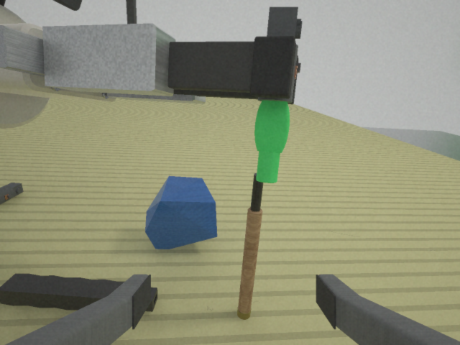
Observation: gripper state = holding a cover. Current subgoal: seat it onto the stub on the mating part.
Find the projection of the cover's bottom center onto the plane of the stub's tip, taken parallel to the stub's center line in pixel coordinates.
(266, 182)
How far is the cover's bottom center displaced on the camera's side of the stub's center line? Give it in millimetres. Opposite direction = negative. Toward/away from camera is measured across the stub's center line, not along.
10.0
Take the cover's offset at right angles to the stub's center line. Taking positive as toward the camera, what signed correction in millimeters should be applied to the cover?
-10.0 mm
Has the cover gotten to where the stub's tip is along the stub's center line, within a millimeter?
yes
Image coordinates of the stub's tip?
(259, 174)
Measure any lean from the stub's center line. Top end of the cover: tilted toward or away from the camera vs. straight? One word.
away
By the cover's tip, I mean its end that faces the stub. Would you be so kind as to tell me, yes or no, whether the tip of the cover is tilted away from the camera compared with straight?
No
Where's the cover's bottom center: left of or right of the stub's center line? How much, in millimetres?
right, 3.9 mm
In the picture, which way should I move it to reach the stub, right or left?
left
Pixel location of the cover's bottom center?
(266, 181)
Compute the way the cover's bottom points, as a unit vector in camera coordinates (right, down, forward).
[-0.08, 0.98, 0.18]
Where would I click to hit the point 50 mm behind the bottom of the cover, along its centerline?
(277, 69)
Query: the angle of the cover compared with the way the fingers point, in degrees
90°
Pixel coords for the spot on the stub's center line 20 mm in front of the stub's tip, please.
(263, 135)
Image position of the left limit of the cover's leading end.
(256, 179)
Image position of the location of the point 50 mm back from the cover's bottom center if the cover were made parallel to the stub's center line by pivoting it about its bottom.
(280, 66)
